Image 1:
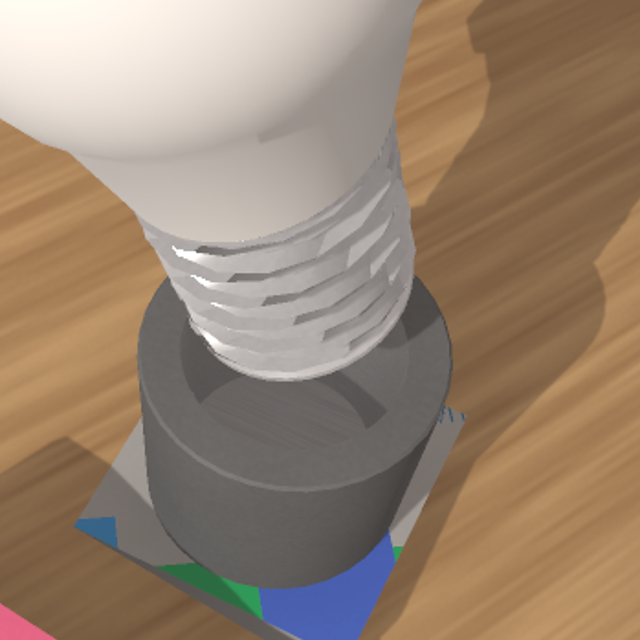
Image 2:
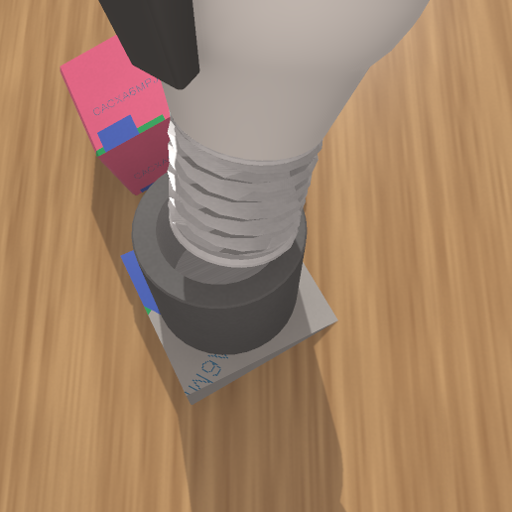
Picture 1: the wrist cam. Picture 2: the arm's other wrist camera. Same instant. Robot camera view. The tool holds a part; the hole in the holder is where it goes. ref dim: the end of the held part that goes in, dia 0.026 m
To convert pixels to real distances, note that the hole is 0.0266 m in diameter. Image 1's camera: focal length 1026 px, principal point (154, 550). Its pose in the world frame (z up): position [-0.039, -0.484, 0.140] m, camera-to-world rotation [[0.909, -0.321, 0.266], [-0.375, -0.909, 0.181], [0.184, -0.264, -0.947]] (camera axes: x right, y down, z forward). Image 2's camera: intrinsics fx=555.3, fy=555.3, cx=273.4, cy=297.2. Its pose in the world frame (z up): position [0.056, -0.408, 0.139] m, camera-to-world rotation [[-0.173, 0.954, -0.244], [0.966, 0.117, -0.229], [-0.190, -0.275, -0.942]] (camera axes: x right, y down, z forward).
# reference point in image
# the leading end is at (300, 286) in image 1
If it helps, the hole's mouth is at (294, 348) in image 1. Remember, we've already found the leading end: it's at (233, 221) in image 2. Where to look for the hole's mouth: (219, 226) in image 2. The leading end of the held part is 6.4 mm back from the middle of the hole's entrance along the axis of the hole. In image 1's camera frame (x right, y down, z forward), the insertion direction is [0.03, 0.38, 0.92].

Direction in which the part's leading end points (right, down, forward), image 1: [0.31, 0.34, 0.89]
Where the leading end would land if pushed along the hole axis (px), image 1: (294, 319)
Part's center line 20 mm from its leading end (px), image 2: (245, 137)
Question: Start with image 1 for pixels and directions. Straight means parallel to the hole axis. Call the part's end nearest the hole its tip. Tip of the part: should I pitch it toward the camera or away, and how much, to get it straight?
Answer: Toward, 4°
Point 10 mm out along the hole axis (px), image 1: (302, 296)
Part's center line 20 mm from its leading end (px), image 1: (262, 165)
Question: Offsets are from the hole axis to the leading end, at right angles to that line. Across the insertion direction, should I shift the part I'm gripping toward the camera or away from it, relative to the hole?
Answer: I should shift it toward the camera.
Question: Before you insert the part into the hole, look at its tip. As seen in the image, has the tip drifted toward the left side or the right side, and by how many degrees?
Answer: The right side, 16 degrees
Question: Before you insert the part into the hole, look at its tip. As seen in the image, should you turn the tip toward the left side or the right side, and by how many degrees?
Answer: The left side, 16 degrees
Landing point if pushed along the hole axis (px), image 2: (234, 237)
